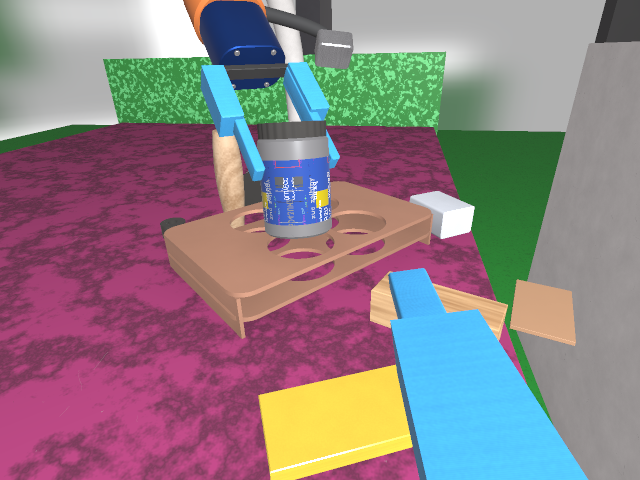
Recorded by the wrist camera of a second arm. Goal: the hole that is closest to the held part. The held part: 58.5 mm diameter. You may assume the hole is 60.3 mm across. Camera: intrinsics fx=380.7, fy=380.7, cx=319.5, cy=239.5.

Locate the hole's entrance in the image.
(300, 242)
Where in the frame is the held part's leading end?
(298, 229)
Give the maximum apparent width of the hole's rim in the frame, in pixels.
67
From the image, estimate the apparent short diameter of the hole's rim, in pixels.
30
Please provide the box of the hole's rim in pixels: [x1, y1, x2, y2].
[266, 228, 334, 258]
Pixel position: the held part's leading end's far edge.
(298, 222)
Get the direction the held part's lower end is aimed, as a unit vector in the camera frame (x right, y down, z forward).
[0.05, 0.96, 0.29]
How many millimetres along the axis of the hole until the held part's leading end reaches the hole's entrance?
12.2 mm
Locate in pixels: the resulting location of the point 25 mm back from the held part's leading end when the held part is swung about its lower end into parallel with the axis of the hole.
(297, 203)
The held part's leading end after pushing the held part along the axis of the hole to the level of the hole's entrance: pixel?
(299, 242)
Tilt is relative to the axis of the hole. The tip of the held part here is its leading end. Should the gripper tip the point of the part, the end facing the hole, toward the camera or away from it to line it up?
Away from it
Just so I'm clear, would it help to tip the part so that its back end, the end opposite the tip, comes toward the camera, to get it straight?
Yes
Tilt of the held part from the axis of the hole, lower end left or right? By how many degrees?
1° right
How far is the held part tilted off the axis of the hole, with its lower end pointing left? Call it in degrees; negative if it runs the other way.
-1
